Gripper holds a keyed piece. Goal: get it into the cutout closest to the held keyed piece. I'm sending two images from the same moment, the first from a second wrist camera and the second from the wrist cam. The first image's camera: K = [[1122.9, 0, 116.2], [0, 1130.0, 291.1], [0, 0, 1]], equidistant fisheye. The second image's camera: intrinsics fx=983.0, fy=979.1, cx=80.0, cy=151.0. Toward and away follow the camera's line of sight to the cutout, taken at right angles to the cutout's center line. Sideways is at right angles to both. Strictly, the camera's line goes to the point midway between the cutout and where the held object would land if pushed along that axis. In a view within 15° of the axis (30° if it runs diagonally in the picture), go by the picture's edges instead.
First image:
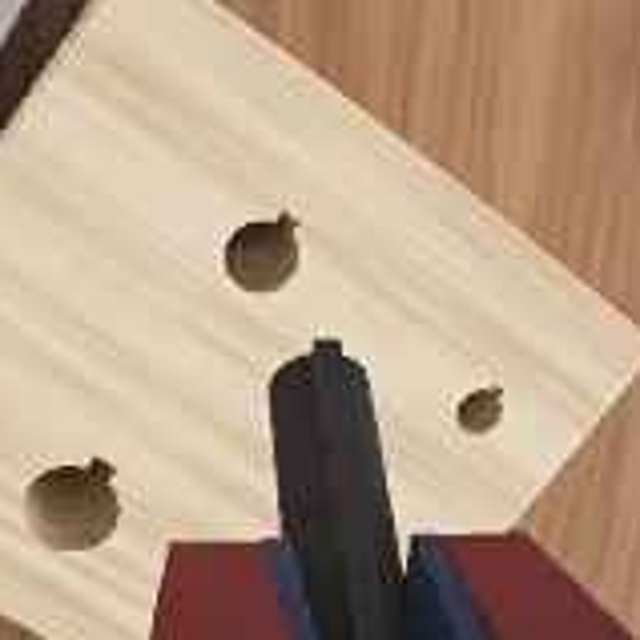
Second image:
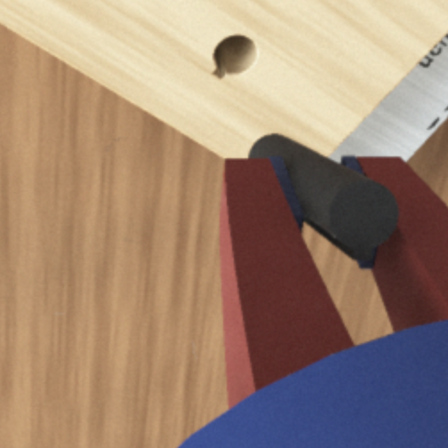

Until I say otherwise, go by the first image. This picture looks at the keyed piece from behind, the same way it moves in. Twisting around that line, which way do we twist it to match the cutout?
Clockwise.
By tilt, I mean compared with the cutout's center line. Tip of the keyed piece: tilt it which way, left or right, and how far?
11° to the left
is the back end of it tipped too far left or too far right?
left
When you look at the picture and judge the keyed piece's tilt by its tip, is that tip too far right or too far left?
The tip is too far right.
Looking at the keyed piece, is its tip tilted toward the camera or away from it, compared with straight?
toward
